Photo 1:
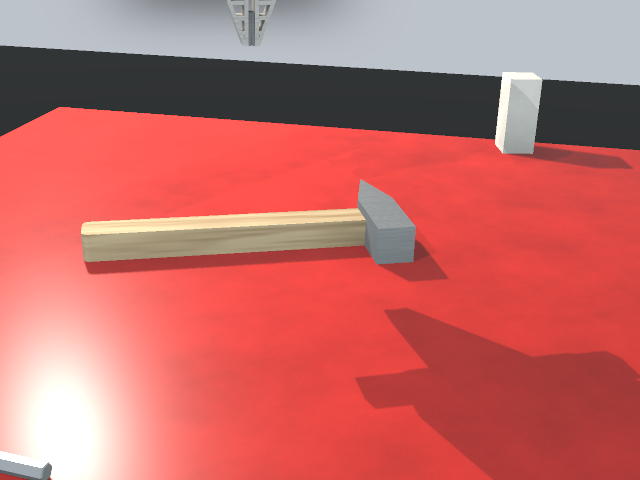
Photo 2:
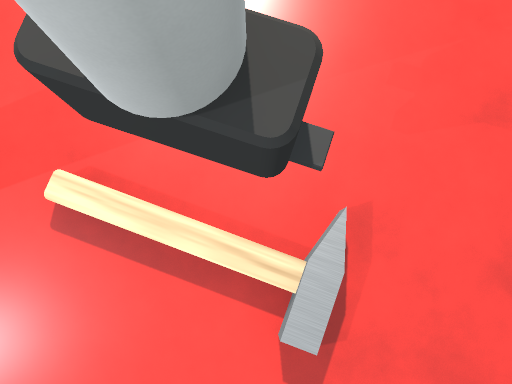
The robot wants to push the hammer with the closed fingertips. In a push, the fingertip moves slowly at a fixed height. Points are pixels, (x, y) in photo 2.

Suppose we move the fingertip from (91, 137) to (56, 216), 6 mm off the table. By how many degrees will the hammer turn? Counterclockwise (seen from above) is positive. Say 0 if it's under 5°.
12
